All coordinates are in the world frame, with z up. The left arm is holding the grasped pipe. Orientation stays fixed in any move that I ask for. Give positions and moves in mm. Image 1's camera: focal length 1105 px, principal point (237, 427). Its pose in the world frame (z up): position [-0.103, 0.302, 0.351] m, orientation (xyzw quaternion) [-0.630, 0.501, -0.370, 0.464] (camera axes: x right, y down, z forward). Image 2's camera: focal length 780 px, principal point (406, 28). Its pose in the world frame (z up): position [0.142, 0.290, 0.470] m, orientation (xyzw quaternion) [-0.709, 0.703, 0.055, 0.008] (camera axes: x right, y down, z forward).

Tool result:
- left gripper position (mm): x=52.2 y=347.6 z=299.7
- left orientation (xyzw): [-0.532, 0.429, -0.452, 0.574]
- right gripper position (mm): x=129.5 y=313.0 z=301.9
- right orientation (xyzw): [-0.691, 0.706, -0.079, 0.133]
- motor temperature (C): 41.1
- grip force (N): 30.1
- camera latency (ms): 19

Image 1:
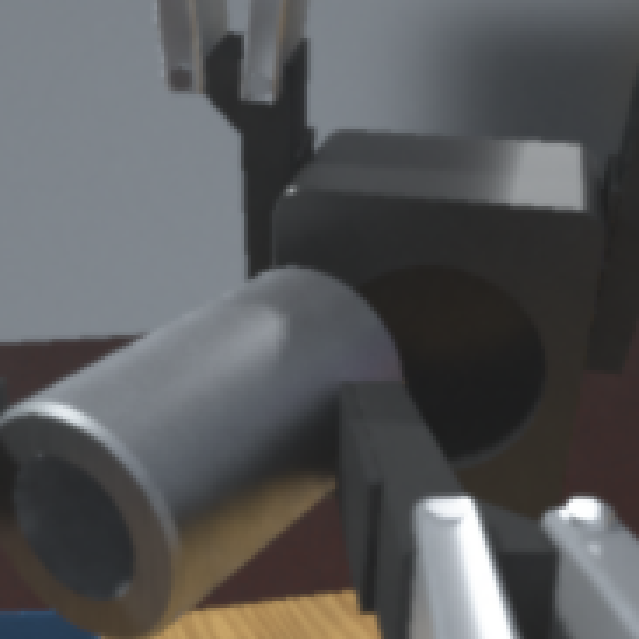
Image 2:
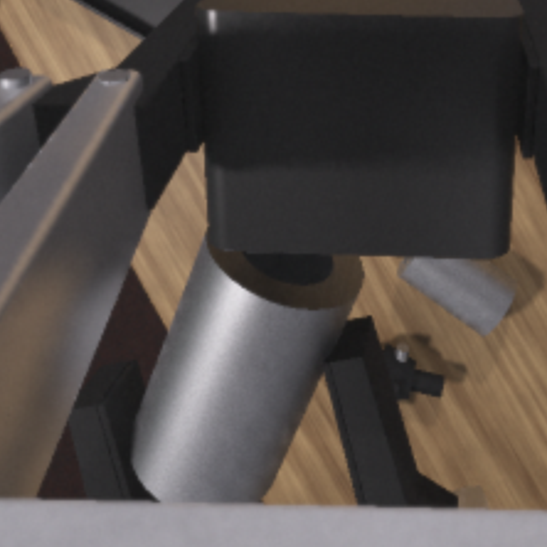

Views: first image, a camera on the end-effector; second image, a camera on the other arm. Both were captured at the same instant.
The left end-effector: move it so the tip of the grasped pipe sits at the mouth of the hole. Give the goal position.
x=68.2 y=327.8 z=296.2
